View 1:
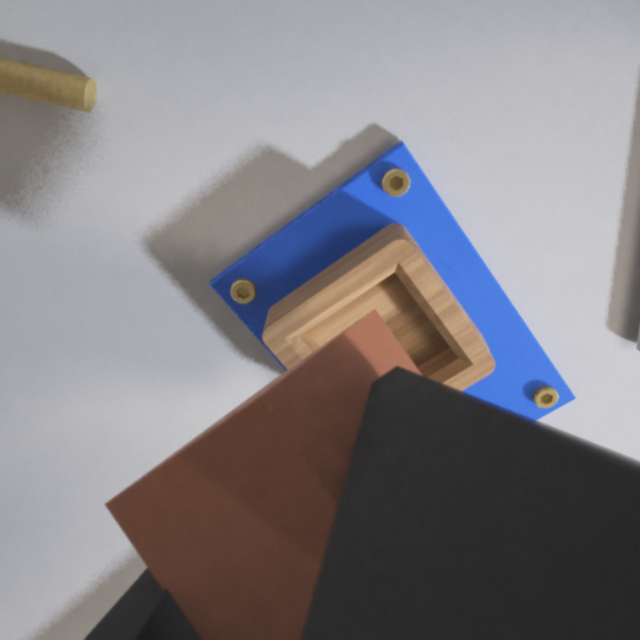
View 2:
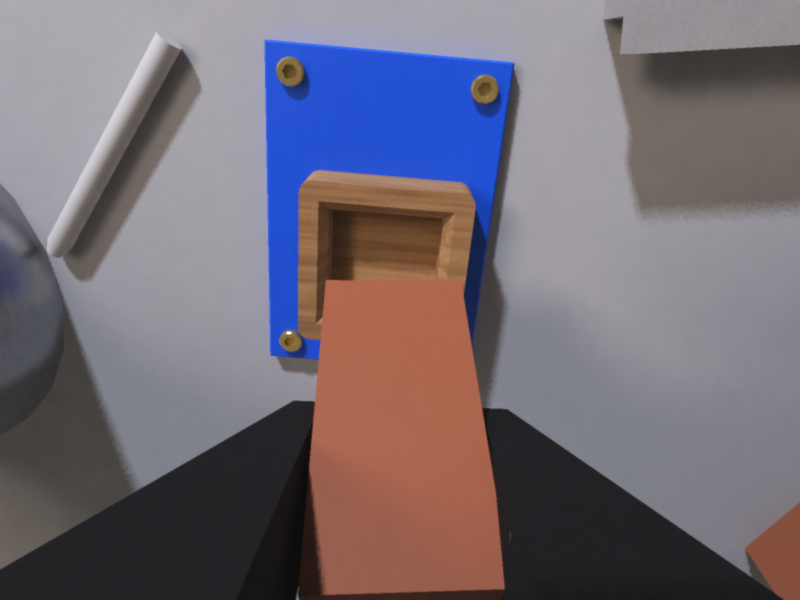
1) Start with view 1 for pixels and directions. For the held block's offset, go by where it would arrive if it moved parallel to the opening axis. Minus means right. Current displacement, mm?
4 mm
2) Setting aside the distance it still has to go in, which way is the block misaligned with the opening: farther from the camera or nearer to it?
Nearer
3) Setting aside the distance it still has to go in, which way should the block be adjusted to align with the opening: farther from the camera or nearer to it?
Farther
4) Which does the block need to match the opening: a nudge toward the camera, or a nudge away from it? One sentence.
It needs a nudge away from the camera.
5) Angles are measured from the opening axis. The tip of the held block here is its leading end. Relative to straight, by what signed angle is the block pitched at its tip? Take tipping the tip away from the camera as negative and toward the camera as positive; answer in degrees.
-16°
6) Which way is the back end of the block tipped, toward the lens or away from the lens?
Toward the lens
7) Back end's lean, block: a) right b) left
b
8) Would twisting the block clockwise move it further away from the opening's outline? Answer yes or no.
No
